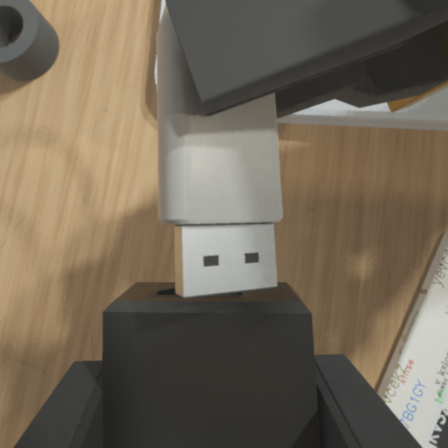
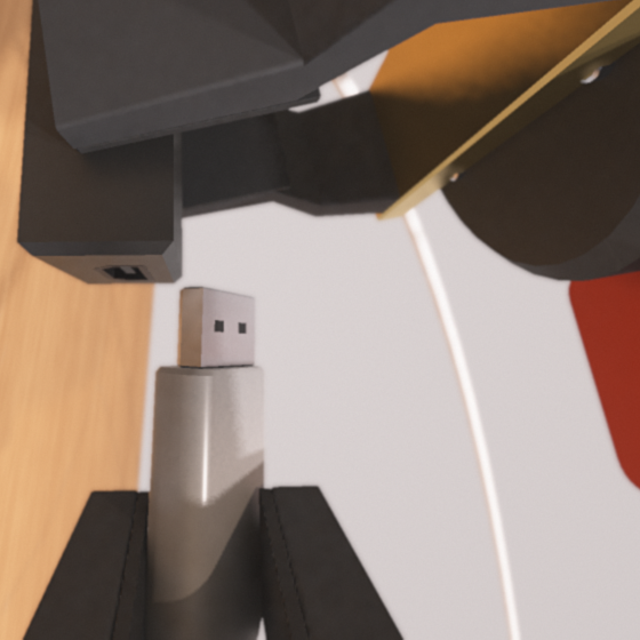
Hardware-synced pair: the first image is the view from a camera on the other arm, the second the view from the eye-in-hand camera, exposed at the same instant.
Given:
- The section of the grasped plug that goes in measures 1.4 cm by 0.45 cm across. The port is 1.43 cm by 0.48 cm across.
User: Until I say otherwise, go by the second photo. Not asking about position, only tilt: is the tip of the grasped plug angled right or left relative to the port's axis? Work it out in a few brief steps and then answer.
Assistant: Tip at [215, 292]
30 mm back along its center line: [209, 557]
If it were straight, that would be at [220, 558]
The difference has a component of 11.1 px left
At about 8.83 px/mm, that's 11.1 / 8.83 = 1.3 mm
Its rear end leans asin(1.3 / 30) = 2° that way, so its tip points right
Answer: right

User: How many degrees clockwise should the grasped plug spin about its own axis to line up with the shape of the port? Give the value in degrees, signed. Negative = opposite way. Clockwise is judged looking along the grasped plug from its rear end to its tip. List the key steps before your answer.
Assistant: Across its tip, its midline runs from [200, 292] to [231, 291]
Matched to the port, that would run from [197, 291] to [233, 292]
So it's rolled about 30° counterclockwise
Answer: 30

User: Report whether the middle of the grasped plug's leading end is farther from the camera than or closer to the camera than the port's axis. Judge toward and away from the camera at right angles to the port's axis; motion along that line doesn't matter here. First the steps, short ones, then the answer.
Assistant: The second photo: tip at [215, 292], port at [125, 273]
The first photo: tip at [224, 290], port at [199, 292]
Let g be the gap along the axis, d the offset away from the second photo's camera, and s the offset to the right in the second photo
s ≈ 11.7 mm
In the second photo it looks 2.2 mm out along the axis: 0.99 g + 0.13 d - 0.01 s = 2.2
In the first photo it looks 3.4 mm across the axis (right is positive): -0.99 d - 0.15 s = 3.4
Solving: g = 3.0 mm, d = -5.2 mm
Answer: closer

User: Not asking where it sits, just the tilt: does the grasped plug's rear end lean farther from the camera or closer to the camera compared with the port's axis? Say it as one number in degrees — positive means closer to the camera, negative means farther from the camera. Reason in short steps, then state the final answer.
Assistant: If it were straight, the grasped plug would be seen about 85° from end-on
It's seen about 85° from end-on
Its rear end leans 85 - 85 = 0°
Answer: 0

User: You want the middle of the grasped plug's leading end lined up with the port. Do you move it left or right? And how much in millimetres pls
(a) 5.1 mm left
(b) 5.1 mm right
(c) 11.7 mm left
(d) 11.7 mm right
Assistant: c

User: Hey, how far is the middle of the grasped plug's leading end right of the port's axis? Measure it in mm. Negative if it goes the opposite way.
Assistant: 11.7
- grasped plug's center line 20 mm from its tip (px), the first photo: [219, 145]
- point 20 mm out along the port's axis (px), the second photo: [122, 430]
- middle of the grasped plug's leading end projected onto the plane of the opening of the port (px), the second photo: [215, 268]
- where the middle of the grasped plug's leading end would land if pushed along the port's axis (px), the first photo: [225, 313]

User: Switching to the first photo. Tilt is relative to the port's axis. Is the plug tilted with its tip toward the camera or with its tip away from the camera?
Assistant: It's tilted 2° with its tip toward the camera.

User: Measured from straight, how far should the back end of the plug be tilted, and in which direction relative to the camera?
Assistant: 2°, toward the camera
